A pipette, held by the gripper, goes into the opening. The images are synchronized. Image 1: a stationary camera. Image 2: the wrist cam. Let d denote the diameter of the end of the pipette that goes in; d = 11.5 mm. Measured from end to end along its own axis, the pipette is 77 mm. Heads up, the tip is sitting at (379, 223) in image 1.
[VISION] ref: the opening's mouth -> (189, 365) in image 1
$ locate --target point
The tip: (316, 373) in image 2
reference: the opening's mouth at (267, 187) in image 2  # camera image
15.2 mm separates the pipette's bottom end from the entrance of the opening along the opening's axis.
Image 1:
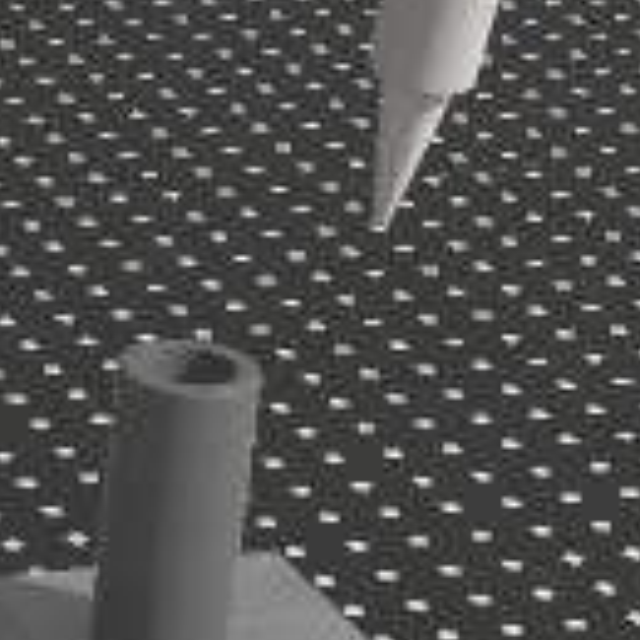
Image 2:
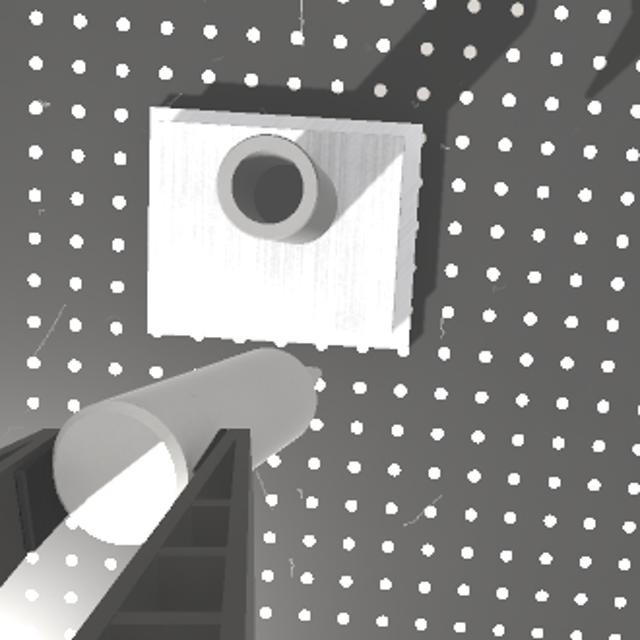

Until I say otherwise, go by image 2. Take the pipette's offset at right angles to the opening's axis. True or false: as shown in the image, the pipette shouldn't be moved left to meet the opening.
False

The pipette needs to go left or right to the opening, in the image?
Left

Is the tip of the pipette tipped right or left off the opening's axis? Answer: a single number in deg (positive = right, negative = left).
11

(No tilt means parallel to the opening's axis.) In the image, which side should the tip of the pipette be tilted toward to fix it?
Left

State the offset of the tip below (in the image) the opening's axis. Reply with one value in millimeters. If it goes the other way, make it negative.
37.2

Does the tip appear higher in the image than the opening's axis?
No

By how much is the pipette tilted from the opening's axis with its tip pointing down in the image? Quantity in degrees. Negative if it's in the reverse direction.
-1

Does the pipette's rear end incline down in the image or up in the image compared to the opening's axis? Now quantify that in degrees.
Down, 1°
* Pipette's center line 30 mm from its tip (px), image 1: (426, 51)
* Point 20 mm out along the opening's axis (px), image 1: (203, 240)
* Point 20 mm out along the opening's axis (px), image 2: (249, 178)
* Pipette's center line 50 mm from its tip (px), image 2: (213, 425)
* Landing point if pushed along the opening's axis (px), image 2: (323, 364)
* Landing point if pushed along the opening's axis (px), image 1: (367, 315)

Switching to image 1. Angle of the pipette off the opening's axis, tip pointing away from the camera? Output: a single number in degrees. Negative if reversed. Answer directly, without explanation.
8

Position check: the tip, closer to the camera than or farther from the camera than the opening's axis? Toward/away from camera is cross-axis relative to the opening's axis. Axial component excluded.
Farther

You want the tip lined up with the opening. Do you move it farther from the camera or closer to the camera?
Closer
